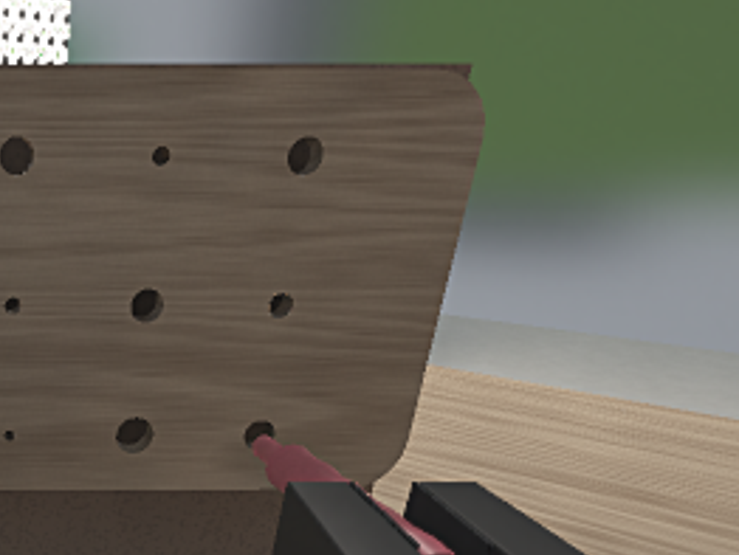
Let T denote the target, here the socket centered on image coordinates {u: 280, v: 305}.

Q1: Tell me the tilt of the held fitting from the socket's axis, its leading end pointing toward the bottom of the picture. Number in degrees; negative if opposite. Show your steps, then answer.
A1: Leading end at [262, 446]
20 mm back along its center line: [303, 478]
If it were straight, that would be at [304, 485]
The difference has a component of 7.1 px toward the top of the picture
At about 6.09 px/mm, that's 7.1 / 6.09 = 1.2 mm
Its tail end leans asin(1.2 / 20) = 3° that way, so its leading end points toward the bottom of the picture
=> 3

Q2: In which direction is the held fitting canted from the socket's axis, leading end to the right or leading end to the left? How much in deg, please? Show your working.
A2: Leading end at [262, 446]
20 mm back along its center line: [303, 478]
If it were straight, that would be at [304, 485]
The difference has a component of 2.4 px to the left
At about 6.33 px/mm, that's 2.4 / 6.33 = 0.4 mm
Its tail end leans asin(0.4 / 20) = 1° that way, so its leading end points to the right
=> 1 deg right

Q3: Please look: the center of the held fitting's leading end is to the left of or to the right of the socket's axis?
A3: Left

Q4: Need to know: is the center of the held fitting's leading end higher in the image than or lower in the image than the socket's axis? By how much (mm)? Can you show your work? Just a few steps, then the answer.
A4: Leading end at [262, 446], socket at [280, 305]
Gap along the axis ≈ 26.6 mm
Pushed straight in, it lands at [220, 406]
Its miss has a component of 102.0 px toward the bottom of the picture
Scale that way ≈ 5.03 px/mm
Offset = 102.0 / 5.03 = 20.3 mm
=> 20.3 mm lower
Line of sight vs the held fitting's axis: 24 deg
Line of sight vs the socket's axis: 22 deg
